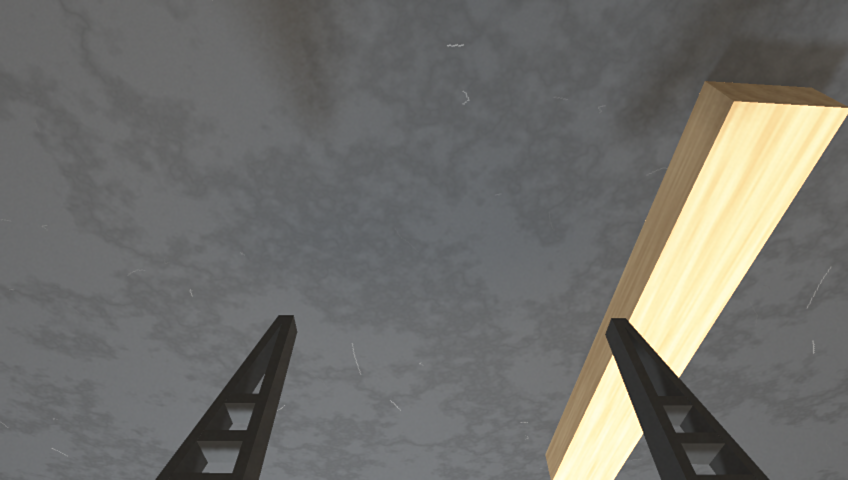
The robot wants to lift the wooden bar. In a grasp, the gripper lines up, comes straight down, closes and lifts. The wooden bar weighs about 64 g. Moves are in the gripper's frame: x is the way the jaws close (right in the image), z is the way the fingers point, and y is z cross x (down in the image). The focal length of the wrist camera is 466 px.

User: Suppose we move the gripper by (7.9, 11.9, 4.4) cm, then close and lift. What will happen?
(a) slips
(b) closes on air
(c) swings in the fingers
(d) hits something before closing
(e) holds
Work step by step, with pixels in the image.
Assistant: Open fingertips: (508, 421) and (675, 422)
Their height above the table: 0.5 cm
Way in: clear.
The fingers overlap it by 1.1 cm from their tips.
Width at the pads: 3.2 cm
Once gripped, the pads press on it head-on.
Weight: about 64 g
Center of mass: (643, 343), 6.3 cm horizontally from the middle of where it's gripped
The pads can hold that.
Answer: e
